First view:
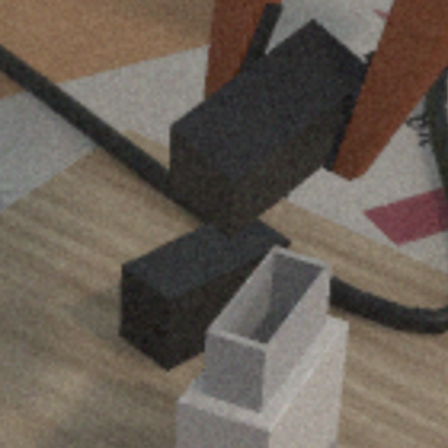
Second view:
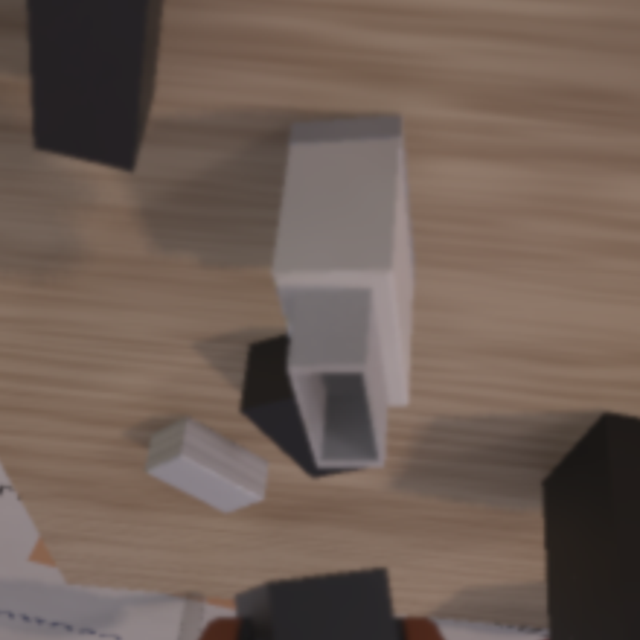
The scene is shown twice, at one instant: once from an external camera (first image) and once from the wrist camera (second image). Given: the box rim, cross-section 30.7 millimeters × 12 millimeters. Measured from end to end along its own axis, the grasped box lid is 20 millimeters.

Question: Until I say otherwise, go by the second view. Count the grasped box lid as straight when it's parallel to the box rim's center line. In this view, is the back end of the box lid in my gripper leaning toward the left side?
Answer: No

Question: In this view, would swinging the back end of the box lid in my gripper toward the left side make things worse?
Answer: No

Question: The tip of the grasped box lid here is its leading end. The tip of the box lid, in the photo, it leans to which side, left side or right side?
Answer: left

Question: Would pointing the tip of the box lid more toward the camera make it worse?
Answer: Yes

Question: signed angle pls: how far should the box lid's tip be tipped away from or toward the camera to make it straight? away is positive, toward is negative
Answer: +20°

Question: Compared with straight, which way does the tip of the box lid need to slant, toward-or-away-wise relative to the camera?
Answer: Away from the camera

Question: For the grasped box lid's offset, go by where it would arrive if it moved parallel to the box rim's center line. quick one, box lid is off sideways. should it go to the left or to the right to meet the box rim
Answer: to the right

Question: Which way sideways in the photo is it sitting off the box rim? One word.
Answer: left

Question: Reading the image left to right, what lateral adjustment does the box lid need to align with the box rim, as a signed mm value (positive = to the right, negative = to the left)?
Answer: +3.6 mm

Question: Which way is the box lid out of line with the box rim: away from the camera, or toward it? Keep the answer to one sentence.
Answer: It is out of line toward the camera.

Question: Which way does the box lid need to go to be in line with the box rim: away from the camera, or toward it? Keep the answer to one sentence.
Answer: It needs to go away from the camera.
